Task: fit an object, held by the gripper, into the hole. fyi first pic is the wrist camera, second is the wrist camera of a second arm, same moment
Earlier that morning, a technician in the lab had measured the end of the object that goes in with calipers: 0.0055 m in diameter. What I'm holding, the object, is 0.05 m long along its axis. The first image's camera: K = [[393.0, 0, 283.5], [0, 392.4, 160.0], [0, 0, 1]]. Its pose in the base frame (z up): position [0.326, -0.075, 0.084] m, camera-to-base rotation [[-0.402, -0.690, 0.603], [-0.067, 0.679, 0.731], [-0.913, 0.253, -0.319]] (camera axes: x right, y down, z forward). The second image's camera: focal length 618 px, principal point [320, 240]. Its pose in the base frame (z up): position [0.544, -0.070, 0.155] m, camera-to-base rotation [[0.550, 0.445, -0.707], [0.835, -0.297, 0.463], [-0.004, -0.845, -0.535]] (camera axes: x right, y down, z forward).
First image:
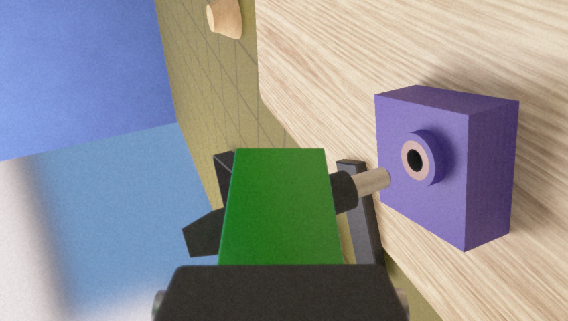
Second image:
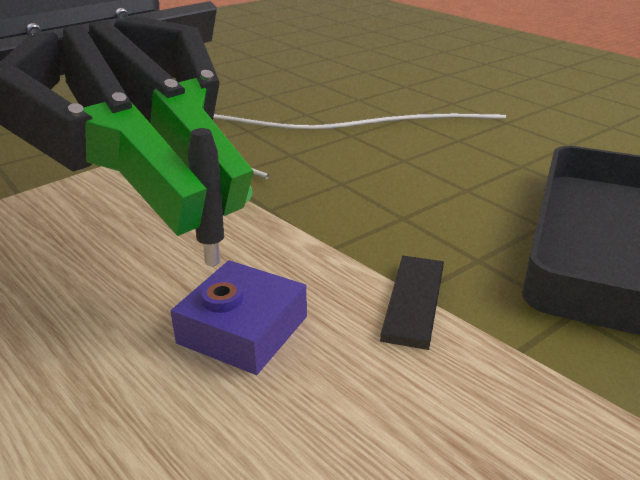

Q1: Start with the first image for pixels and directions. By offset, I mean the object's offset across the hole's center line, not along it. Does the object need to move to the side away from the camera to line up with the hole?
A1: Yes
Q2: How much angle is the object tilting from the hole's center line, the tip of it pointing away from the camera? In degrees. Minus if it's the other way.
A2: -1.2
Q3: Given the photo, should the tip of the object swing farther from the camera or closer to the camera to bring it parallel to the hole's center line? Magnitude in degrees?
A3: Farther, 1.2 degrees
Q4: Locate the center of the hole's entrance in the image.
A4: [414, 160]
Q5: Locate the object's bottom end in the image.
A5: [386, 176]
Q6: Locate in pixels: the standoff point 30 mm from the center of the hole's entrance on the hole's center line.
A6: [312, 192]
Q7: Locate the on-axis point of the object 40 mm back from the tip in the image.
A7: [230, 228]
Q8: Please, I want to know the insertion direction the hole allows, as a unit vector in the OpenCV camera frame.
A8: [0.91, -0.25, 0.32]
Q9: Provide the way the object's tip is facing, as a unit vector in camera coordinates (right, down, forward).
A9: [0.92, -0.27, 0.30]
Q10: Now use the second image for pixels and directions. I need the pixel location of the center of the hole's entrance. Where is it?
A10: [221, 291]
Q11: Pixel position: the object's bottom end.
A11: [212, 263]
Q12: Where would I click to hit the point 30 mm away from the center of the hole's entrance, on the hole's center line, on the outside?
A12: [213, 219]
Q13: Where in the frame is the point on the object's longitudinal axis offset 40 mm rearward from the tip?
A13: [203, 160]
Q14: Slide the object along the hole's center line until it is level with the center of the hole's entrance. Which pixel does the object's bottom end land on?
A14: [215, 288]
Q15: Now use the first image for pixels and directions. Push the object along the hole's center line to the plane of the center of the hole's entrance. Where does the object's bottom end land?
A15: [422, 164]
